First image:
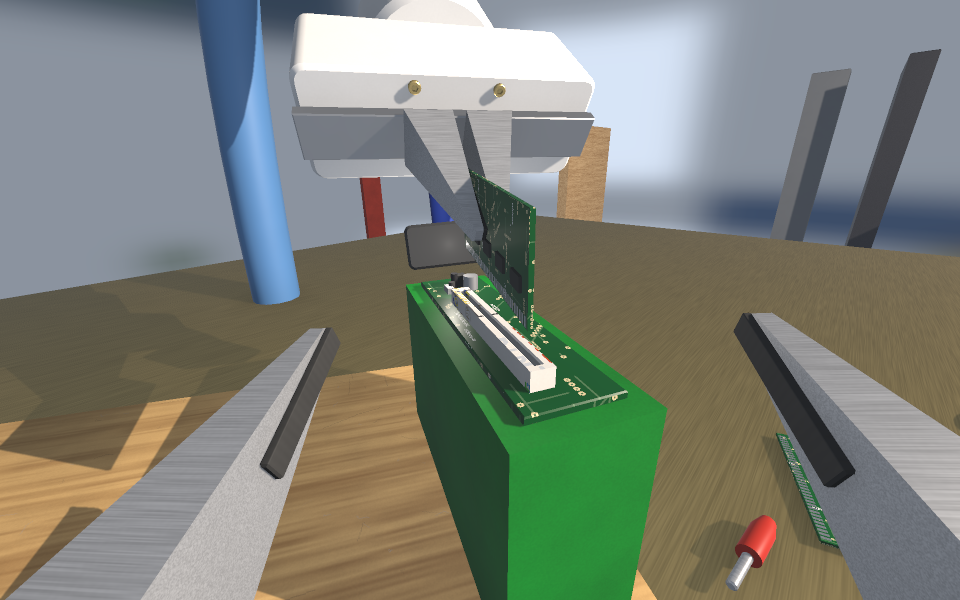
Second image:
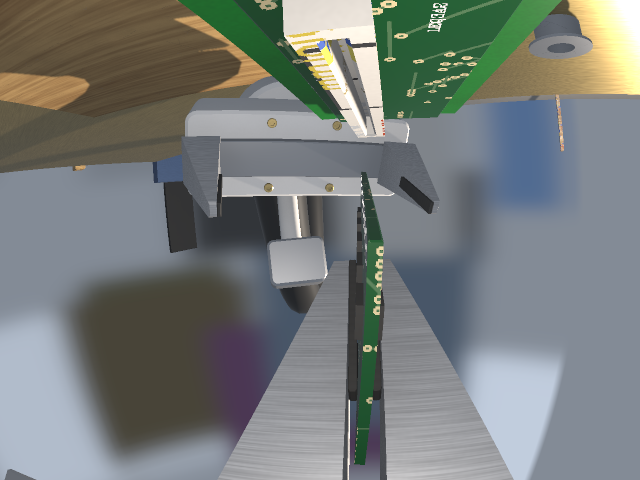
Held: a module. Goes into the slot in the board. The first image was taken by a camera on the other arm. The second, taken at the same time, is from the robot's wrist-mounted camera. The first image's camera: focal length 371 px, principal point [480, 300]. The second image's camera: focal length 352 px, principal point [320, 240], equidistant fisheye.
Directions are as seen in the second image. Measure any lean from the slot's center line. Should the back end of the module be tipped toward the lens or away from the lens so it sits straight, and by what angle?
Toward the lens, 7°
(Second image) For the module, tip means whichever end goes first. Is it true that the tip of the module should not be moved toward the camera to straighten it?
Yes
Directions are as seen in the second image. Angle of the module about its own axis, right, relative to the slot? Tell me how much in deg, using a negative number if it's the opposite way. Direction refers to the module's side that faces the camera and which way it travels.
5
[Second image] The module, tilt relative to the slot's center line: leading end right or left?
right
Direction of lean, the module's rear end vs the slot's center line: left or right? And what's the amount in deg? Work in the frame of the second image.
4 degrees left
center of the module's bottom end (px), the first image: [491, 279]
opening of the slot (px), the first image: [491, 318]
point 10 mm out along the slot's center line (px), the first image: [490, 293]
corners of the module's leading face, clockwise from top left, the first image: [466, 248], [469, 247], [530, 327], [525, 329]
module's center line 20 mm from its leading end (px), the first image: [489, 225]
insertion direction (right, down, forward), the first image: [0.02, 0.94, 0.35]
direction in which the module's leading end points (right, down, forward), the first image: [0.04, 0.88, 0.47]
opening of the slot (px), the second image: [361, 111]
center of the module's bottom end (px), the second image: [366, 188]
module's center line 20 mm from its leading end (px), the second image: [364, 281]
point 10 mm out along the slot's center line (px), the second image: [365, 160]
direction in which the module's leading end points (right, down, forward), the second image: [-0.01, -0.96, -0.28]
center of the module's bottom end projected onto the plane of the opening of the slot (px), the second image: [362, 112]
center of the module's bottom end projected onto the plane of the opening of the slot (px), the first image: [491, 318]
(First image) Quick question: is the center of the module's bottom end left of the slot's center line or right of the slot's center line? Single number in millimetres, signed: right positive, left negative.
0.1
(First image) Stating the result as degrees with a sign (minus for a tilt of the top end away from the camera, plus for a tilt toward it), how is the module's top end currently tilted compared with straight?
+8°
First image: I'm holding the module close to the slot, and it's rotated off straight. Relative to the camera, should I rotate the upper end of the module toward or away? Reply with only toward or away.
away
